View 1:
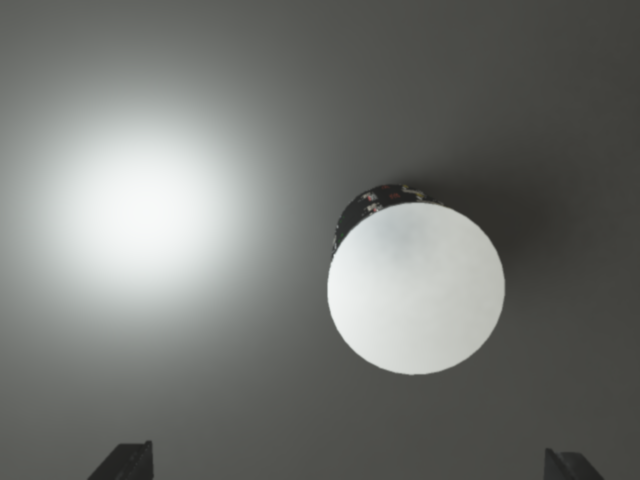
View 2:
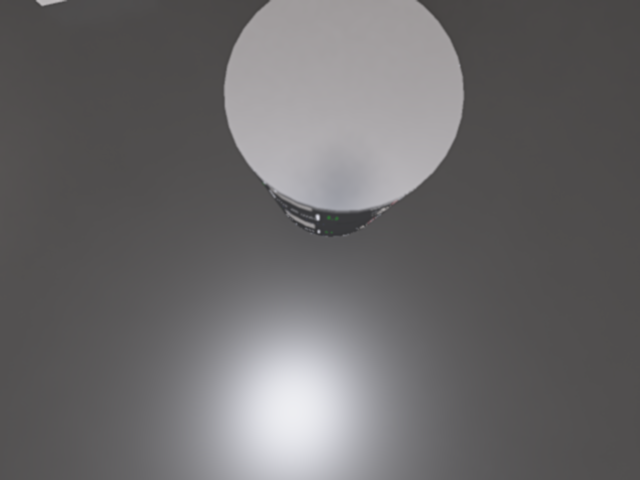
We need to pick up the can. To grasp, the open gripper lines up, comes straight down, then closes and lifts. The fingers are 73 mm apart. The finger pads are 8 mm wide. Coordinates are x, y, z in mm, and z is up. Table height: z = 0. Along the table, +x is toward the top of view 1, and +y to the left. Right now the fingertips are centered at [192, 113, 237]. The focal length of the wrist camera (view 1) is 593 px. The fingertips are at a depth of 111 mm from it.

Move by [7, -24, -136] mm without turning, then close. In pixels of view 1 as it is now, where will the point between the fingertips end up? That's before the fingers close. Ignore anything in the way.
[406, 276]

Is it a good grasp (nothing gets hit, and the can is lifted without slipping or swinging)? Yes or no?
Yes

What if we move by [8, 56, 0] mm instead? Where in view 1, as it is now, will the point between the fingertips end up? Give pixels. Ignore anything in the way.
[51, 418]

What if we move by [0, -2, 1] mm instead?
[356, 466]

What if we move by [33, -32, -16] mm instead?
[504, 274]

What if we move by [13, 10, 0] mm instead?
[290, 396]
